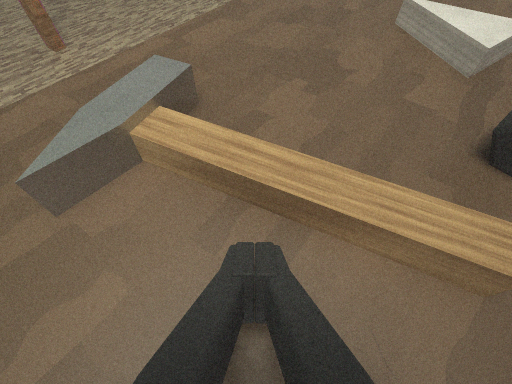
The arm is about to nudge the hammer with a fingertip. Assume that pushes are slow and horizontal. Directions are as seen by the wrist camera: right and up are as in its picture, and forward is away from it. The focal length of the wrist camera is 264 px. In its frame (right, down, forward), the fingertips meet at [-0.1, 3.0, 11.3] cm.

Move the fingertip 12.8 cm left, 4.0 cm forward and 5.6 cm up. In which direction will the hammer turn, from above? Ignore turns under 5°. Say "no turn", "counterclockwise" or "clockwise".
clockwise

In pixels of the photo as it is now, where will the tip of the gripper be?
[34, 147]

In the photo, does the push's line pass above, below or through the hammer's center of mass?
Below it

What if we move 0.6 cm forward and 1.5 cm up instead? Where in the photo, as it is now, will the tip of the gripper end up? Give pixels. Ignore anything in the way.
[254, 226]

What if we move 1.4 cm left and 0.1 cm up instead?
[222, 260]
